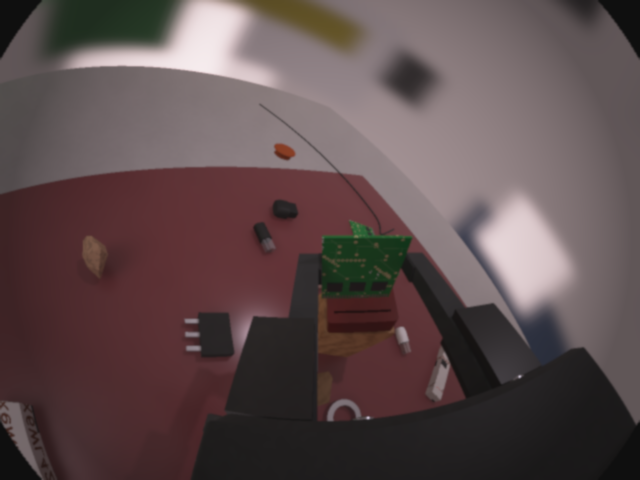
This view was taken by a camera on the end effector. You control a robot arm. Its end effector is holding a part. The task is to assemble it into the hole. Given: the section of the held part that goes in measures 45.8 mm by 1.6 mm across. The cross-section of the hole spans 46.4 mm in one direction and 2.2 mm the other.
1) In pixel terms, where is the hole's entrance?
[363, 311]

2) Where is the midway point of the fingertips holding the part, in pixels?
[363, 260]

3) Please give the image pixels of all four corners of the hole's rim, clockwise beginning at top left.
[333, 310], [390, 309], [391, 311], [333, 313]

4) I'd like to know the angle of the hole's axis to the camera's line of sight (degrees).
29

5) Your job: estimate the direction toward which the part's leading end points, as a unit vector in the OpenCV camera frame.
[0.00, 0.72, 0.70]

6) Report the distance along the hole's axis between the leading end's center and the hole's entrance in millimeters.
29.6 mm

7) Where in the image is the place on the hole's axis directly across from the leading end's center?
[369, 291]

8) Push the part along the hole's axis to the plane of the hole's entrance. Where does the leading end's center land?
[350, 316]

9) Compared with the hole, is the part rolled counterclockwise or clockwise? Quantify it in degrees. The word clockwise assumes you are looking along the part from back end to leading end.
1° counterclockwise

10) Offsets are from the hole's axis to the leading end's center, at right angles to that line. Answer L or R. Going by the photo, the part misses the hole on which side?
L

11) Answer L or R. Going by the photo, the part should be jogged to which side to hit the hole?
R

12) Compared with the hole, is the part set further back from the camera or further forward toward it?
Further forward

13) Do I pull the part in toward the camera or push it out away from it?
Push it out away from the camera, 7.4 mm.
